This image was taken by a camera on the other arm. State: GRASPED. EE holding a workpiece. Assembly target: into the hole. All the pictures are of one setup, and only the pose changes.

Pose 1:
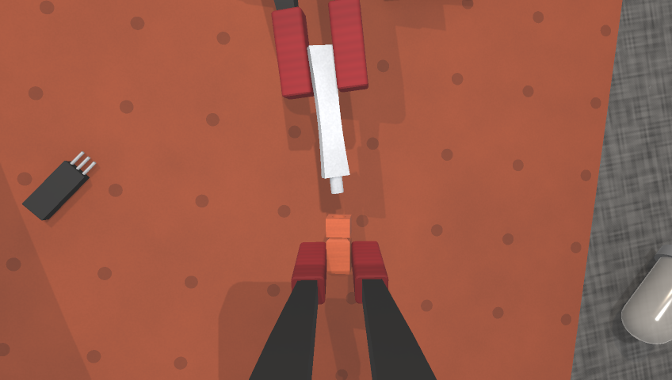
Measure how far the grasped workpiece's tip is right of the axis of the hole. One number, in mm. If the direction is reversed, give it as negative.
-0.4

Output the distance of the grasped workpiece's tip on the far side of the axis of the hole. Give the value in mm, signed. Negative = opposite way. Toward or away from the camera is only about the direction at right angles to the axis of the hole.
-3.5

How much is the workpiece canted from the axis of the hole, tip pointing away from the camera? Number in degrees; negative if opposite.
-1

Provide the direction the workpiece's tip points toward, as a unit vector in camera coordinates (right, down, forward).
[0.12, 0.98, 0.13]

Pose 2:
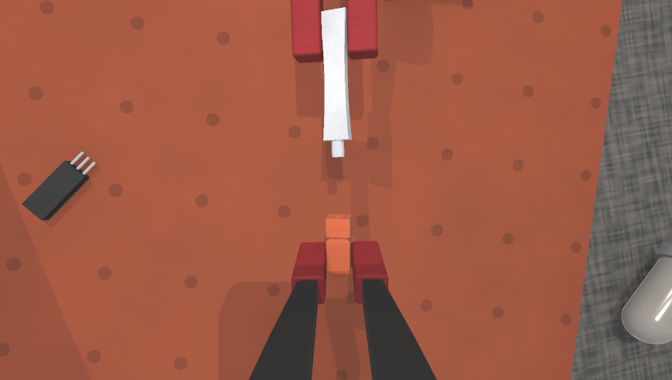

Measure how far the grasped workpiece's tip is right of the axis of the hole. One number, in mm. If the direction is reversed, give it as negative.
-0.1

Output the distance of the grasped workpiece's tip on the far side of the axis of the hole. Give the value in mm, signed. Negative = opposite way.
-1.5

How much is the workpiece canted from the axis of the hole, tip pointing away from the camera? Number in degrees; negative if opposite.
-5

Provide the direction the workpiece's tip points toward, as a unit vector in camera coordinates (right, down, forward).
[0.03, 1.00, 0.07]

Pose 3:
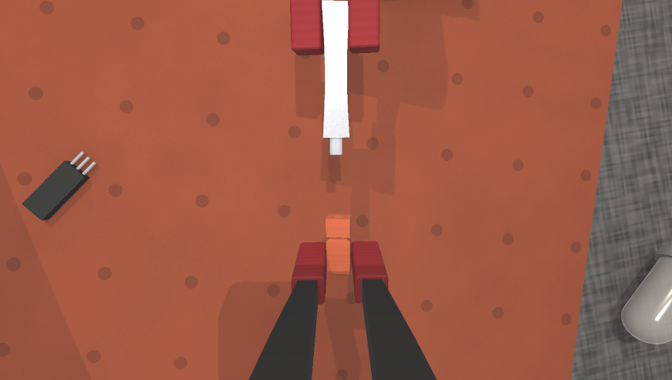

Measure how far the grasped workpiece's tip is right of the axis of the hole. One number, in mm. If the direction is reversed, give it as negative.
-0.8

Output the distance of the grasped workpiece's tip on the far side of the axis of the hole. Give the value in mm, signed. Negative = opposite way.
-1.7

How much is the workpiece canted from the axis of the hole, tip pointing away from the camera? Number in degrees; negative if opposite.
0

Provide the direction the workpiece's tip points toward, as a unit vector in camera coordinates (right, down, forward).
[0.00, 0.99, 0.16]

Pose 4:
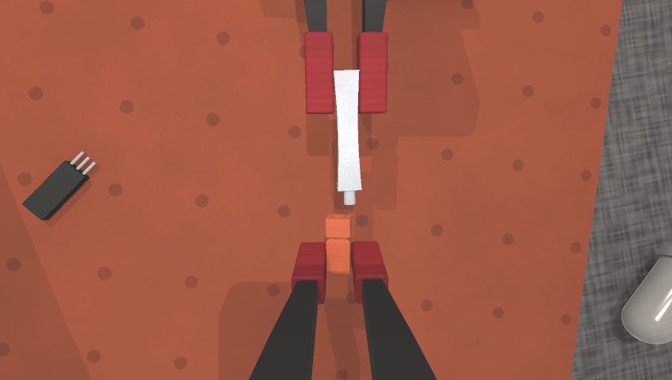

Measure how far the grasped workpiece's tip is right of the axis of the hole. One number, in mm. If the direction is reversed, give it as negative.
+4.4

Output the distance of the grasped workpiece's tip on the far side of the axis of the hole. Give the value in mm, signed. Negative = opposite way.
+10.2

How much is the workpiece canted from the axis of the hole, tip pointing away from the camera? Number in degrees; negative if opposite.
+5

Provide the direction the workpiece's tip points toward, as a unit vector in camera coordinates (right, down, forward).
[0.04, 0.97, 0.24]

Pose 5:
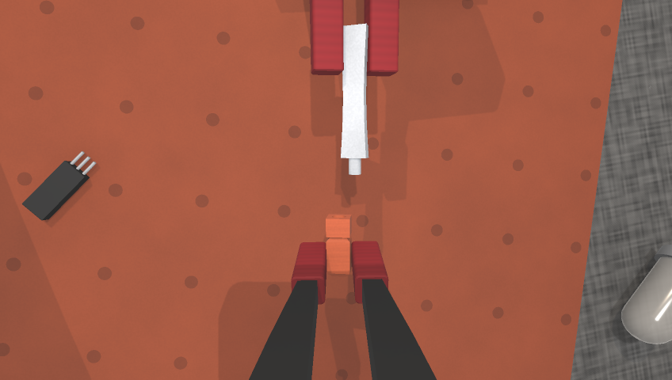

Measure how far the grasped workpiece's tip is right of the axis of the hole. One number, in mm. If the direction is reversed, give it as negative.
+6.3

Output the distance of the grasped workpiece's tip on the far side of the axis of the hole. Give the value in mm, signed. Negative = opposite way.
-0.8

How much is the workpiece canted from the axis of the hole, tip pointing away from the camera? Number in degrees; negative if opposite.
0

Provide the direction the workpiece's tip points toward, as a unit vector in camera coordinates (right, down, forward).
[0.01, 0.99, 0.16]
